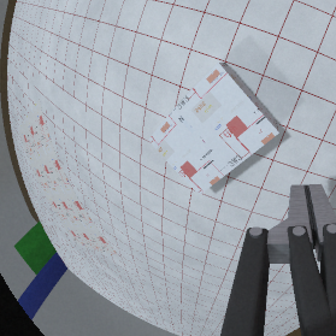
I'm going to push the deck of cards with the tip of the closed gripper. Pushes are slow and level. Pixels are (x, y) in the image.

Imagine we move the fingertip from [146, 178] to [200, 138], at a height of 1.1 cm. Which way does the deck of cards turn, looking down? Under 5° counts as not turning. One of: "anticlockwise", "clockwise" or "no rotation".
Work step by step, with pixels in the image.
In the image, it goes mostly right.
The center of mass is at [209, 133].
The push's line passes through the center of mass.
Pushing right, through the center of mass, slides it with almost no turn.
Answer: no rotation
